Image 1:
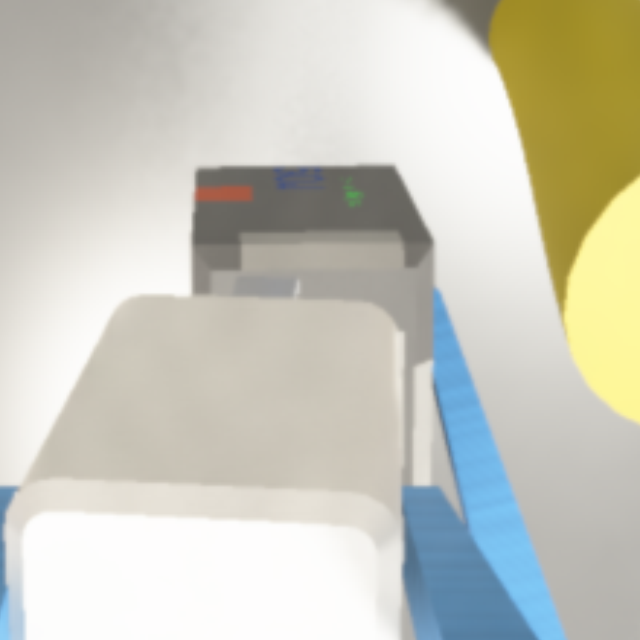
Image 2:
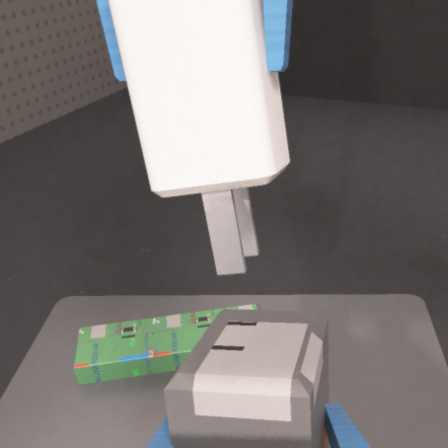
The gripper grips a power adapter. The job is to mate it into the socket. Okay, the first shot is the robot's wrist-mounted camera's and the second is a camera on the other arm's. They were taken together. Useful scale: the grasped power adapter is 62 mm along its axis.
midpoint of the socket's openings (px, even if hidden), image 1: (271, 396)
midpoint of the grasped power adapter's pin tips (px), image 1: (267, 340)
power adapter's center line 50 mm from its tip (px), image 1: (217, 566)
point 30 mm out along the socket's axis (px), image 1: (281, 507)
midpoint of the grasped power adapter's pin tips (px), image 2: (239, 265)
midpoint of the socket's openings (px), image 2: (235, 335)
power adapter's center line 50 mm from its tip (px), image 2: (196, 25)
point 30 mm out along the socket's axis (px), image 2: (224, 197)
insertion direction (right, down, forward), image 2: [0.05, 0.94, 0.35]
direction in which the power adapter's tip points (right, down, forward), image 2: [0.16, 0.93, 0.34]
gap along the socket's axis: 12.6 mm
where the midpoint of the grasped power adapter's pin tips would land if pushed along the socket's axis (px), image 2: (243, 315)
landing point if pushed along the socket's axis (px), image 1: (263, 305)
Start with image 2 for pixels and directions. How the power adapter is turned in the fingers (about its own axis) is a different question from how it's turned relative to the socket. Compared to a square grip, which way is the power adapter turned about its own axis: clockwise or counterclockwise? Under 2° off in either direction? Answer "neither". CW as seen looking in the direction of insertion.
neither
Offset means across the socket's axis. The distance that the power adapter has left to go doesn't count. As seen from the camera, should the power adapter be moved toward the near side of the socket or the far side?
near
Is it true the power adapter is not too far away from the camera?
No
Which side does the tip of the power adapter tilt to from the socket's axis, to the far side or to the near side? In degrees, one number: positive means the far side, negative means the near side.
-1
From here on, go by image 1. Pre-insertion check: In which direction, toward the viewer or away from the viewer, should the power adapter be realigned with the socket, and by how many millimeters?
Away from the viewer, 10.9 mm
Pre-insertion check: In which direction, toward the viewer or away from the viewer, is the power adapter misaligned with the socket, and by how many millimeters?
Toward the viewer, 10.9 mm
